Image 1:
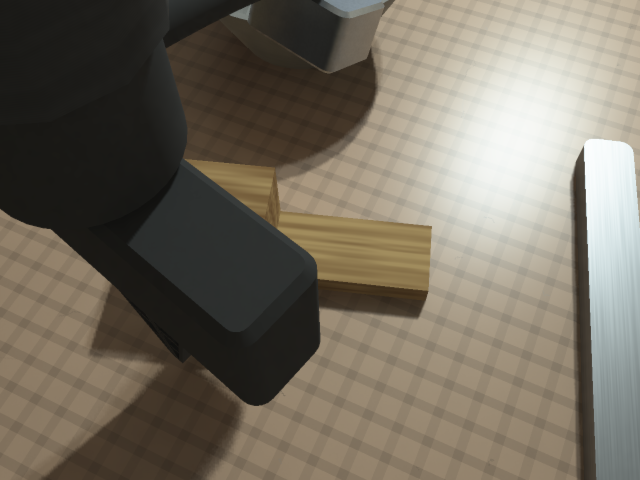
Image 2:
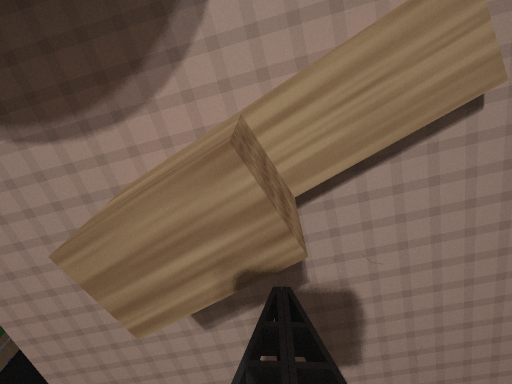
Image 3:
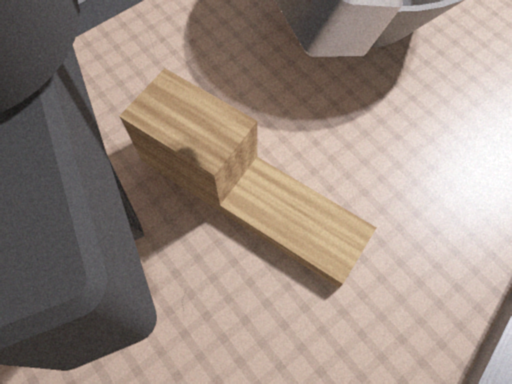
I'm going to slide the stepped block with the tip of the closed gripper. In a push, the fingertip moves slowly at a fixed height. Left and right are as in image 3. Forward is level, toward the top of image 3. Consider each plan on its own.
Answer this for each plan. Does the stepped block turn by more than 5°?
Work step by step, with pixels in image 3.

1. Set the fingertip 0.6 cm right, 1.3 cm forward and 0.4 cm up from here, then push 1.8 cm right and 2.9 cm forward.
Center of mass: (217, 160)
Path: (140, 209) to (179, 159)
Looking along the push, its line passes 2.0 cm left of the center of mass.
Pushing on the left turns it clockwise.
Answer: Yes

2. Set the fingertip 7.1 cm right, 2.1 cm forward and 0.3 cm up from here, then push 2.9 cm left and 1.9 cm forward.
Center of mass: (217, 160)
Path: (266, 195) to (213, 163)
The line of the push goes through the center of mass.
That leaves almost no lever to turn it.
Answer: No

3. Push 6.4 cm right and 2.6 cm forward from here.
Center of mass: (217, 160)
Path: (129, 235) to (253, 188)
Looking along the push, its line passes 1.9 cm right of the center of mass.
Pushing on the right turns it counterclockwise.
Answer: Yes

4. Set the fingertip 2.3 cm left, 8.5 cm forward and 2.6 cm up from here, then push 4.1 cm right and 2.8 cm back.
Center of mass: (217, 160)
Path: (93, 71) to (165, 115)
The line of the push goes through the center of mass.
That leaves almost no lever to turn it.
Answer: No

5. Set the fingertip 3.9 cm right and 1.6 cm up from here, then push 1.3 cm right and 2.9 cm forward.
Center of mass: (217, 160)
Path: (201, 224) to (230, 170)
Looking along the push, its line passes 1.1 cm right of the center of mass.
Pushing on the right turns it counterclockwise.
Answer: Yes

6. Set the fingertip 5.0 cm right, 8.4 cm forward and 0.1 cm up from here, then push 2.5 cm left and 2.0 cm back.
Center of mass: (217, 160)
Path: (229, 99) to (186, 129)
Looking along the push, its line passes 3.2 cm right of the center of mass.
Pushing on the right turns it counterclockwise.
Answer: Yes

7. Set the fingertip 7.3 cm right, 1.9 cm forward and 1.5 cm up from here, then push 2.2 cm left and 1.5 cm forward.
Center of mass: (217, 160)
Path: (271, 189) to (227, 163)
Looking along the push, its line passes 0.1 cm left of the center of mass.
That leaves almost no lever to turn it.
Answer: No

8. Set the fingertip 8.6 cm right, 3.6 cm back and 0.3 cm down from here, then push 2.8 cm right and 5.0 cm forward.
Center of mass: (217, 160)
Path: (298, 306) to (346, 212)
Looking along the push, its line passes 7.2 cm right of the center of mass.
Pushing on the right turns it counterclockwise.
Answer: Yes
